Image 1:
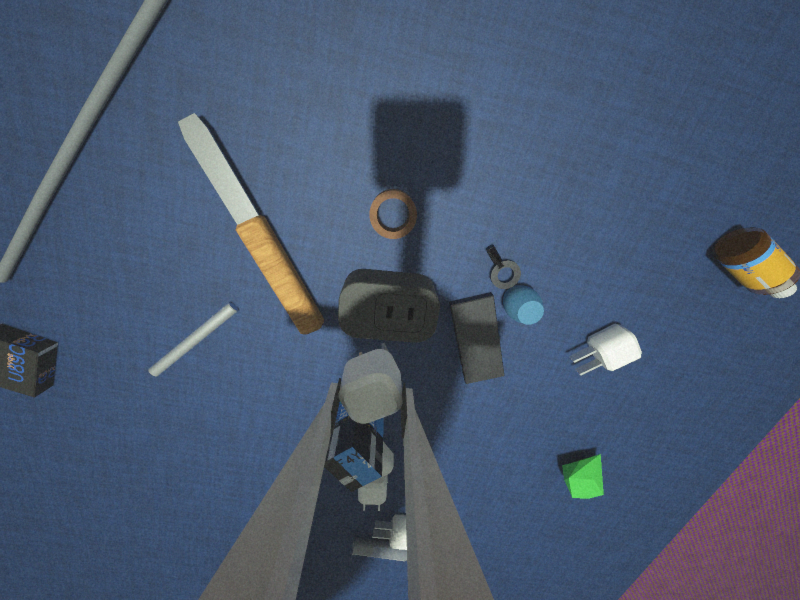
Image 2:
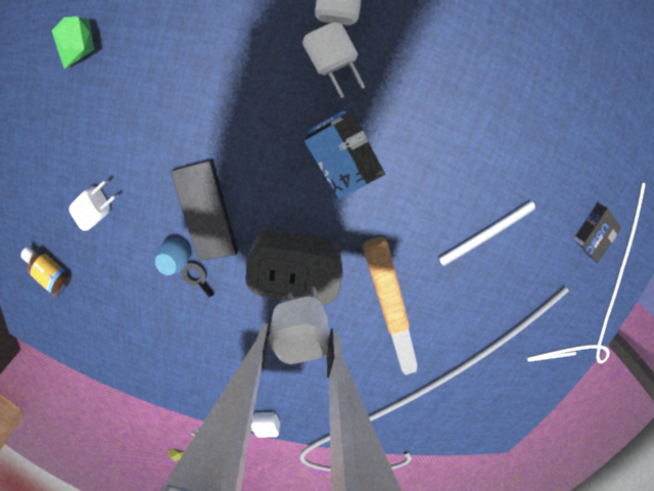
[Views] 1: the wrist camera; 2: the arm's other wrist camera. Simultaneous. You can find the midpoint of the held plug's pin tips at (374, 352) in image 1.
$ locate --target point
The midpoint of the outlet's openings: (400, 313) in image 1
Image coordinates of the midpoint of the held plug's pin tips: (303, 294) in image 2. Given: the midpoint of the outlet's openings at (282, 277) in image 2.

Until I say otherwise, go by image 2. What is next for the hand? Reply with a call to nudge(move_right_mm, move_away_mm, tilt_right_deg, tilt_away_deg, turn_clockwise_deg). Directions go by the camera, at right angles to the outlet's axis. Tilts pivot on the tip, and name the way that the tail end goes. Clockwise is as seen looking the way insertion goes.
nudge(-13.3, 9.8, 0, -2, 29)

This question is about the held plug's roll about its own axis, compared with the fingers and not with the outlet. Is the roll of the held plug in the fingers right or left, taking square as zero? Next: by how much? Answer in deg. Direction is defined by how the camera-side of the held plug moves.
left, 29°

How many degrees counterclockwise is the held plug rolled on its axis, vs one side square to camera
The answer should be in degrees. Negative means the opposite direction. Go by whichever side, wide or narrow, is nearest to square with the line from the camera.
26

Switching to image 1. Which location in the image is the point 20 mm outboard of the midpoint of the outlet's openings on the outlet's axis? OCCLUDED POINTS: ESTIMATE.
(401, 329)

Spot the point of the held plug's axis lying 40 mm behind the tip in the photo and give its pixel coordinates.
(370, 402)

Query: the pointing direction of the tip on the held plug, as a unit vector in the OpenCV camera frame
[-0.04, -0.35, 0.93]

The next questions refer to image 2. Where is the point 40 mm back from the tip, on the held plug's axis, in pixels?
(297, 348)

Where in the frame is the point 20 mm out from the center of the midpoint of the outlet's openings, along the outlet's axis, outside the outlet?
(278, 295)

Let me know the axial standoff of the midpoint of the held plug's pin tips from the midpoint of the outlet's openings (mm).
29.1 mm

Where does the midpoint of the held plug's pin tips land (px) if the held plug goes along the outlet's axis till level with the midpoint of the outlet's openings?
(305, 267)

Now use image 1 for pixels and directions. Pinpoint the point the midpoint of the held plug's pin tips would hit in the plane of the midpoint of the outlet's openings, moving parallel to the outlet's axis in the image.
(376, 326)

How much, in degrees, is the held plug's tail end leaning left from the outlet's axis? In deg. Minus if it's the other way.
-1

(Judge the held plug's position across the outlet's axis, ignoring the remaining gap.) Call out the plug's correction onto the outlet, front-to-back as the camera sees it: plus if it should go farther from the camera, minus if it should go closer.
-8.6 mm

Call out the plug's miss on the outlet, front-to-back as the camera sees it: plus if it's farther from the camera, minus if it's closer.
+8.6 mm
